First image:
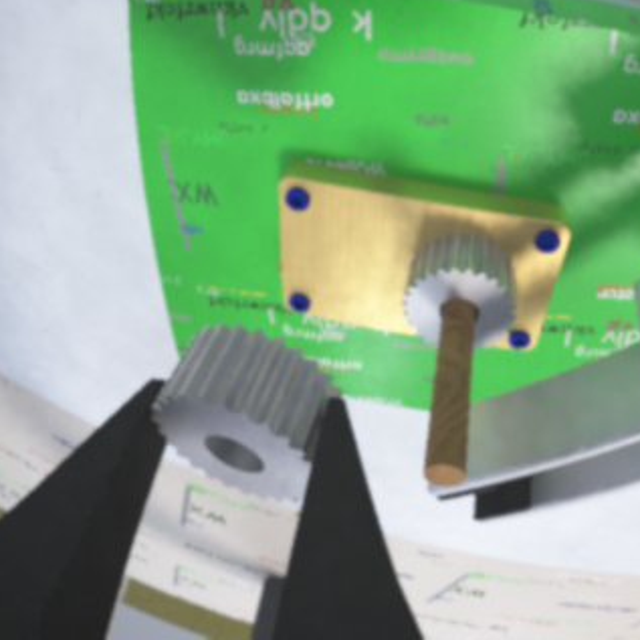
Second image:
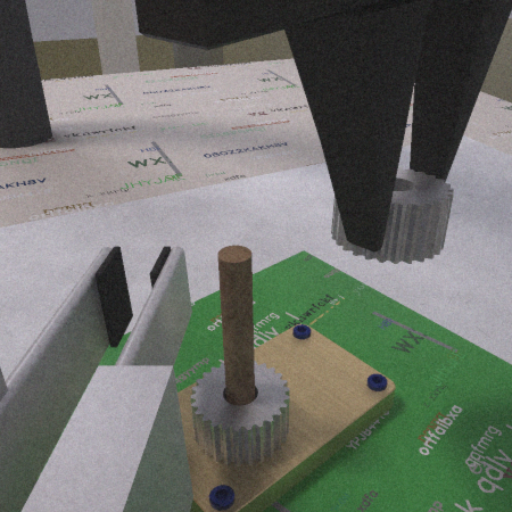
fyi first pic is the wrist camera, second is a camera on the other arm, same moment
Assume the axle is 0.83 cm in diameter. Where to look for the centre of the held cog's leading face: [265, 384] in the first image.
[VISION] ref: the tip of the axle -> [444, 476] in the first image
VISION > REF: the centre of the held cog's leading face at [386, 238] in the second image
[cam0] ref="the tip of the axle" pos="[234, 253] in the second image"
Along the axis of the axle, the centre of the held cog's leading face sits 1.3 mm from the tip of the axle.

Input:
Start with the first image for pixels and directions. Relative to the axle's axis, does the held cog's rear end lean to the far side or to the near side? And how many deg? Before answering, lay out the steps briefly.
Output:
Leading end at [265, 384]
10 mm back along its center line: [244, 431]
If it were straight, that would be at [248, 431]
The difference has a component of 1.5 px to the far side
At about 3.36 px/mm, that's 1.5 / 3.36 = 0.4 mm
Its rear end leans asin(0.4 / 10) = 2° that way, so its leading end points to the near side
=> 2 deg to the far side

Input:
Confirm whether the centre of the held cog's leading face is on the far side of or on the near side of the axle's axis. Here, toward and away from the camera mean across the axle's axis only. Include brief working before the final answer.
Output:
The first image: leading end at [265, 384], axle at [444, 476]
The second image: leading end at [386, 238], axle at [234, 253]
Let g be the gap along the axis, d the offset away from the first image's camera, and s the offset to the right in the first image
s ≈ -34.3 mm
In the first image it looks -10.7 mm out along the axis: 0.86 g + 0.5 d + 0.09 s = -10.7
In the second image it looks 38.5 mm across the axis (right is positive): -0.52 d - 0.85 s = 38.5
Solving: g = 1.6 mm, d = -18.0 mm
=> near side

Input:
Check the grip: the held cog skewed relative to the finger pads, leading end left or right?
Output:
right

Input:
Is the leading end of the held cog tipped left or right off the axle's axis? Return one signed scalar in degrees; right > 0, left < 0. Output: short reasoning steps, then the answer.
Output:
Leading end at [265, 384]
10 mm back along its center line: [244, 431]
If it were straight, that would be at [248, 431]
The difference has a component of 4.5 px left
At about 6.31 px/mm, that's 4.5 / 6.31 = 0.7 mm
Its rear end leans asin(0.7 / 10) = 4° that way, so its leading end points right
=> 4
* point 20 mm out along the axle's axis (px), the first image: [436, 569]
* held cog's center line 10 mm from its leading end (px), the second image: [392, 201]
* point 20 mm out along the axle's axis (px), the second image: [231, 177]
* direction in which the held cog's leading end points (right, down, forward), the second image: [-0.06, 0.88, 0.47]
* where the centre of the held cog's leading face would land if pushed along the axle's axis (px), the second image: [386, 242]
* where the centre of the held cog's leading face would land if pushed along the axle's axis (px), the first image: [267, 378]

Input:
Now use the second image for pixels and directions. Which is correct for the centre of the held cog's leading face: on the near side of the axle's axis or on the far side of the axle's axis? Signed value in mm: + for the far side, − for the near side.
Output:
8.6

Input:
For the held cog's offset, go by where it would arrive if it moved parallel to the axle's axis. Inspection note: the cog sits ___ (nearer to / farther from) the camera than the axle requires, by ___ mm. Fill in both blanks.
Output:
Farther from, 8.6 mm
